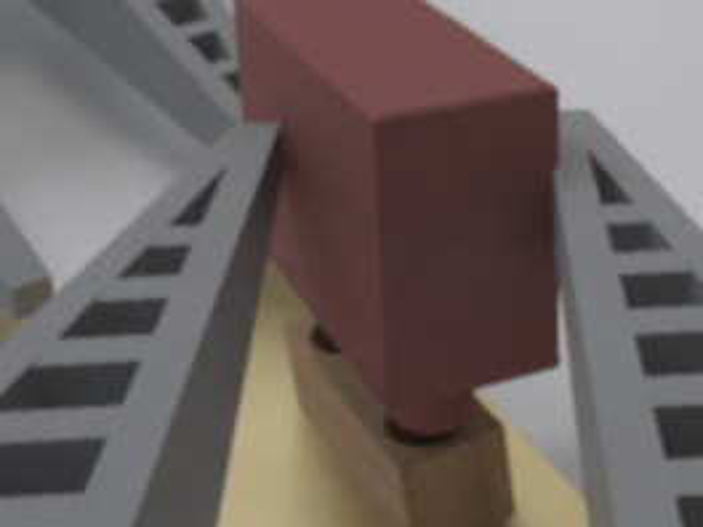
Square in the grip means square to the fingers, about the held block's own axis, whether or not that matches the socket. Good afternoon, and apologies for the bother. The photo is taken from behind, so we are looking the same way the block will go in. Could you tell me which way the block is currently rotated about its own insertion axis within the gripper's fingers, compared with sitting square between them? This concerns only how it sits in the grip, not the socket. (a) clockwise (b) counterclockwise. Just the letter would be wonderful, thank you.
b
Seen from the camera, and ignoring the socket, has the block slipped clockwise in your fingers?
No
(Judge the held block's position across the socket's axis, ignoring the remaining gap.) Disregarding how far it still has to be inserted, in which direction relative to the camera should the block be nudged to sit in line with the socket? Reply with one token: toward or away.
away
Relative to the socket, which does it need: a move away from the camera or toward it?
away
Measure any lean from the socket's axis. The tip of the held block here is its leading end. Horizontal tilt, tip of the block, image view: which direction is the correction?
Right
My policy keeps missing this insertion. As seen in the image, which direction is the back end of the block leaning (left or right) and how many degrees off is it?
Right, 6 degrees
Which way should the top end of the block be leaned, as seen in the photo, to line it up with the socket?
Left
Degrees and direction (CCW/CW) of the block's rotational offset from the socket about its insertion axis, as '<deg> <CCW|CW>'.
3 CW
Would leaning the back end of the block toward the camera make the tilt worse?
No
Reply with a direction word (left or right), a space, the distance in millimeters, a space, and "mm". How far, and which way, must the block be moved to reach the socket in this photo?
left 0.9 mm
